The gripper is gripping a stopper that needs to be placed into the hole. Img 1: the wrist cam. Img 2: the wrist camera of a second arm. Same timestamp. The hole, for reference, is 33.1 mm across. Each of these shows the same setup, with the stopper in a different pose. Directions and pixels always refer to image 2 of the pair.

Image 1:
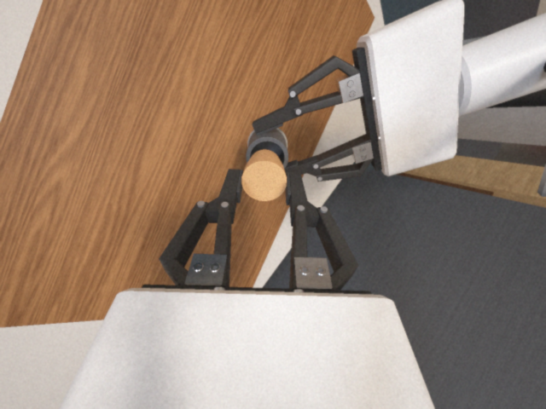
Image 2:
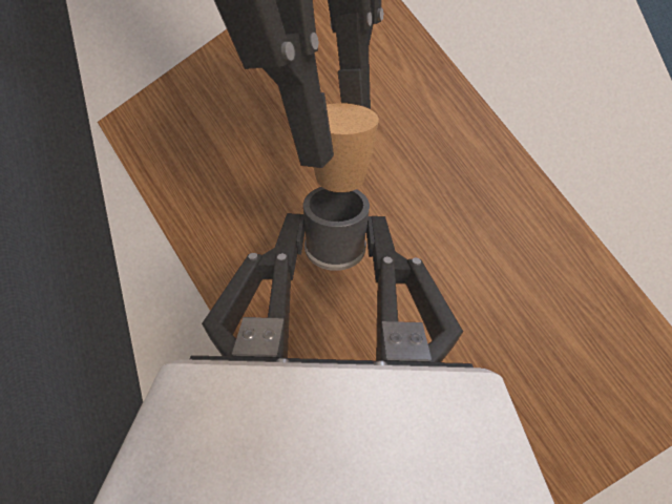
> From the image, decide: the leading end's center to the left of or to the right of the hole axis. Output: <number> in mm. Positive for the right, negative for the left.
1.9
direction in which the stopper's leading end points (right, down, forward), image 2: [-0.02, 0.66, 0.75]
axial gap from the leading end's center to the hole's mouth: 17.3 mm

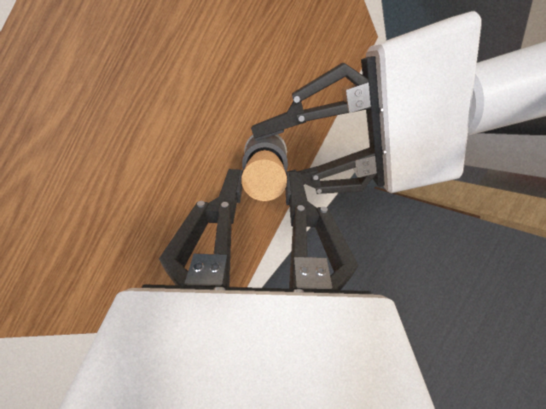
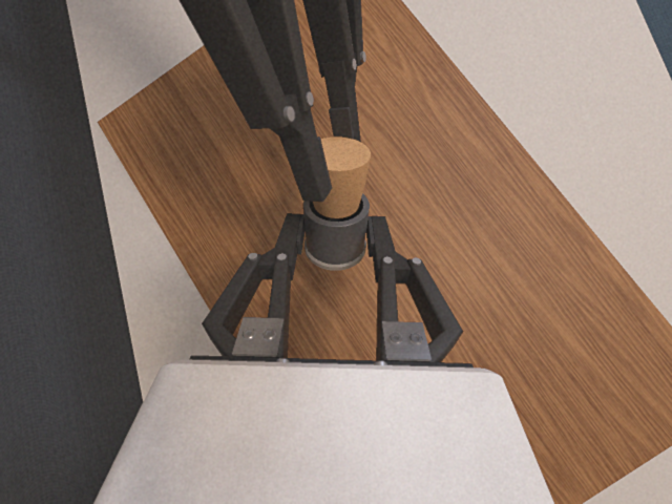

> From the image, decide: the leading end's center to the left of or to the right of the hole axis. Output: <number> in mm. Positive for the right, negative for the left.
0.0
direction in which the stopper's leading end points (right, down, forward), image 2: [-0.02, 0.66, 0.75]
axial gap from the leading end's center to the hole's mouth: 0.1 mm
